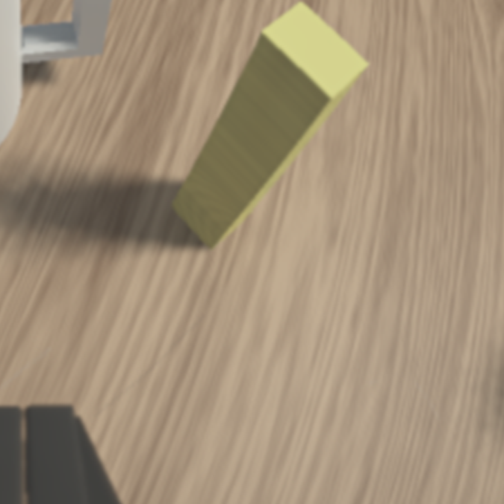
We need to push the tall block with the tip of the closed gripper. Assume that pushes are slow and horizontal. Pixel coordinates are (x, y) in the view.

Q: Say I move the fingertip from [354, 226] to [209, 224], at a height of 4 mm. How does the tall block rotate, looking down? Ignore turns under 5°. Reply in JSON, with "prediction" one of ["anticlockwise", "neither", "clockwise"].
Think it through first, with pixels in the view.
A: In the view, it goes mostly left.
The center of mass is at [250, 150]. Projected to the push's height, it's at [209, 210].
The push's line passes below the center of mass.
Pushing left, below the center of mass, turns it clockwise.
Answer: {"prediction": "clockwise"}
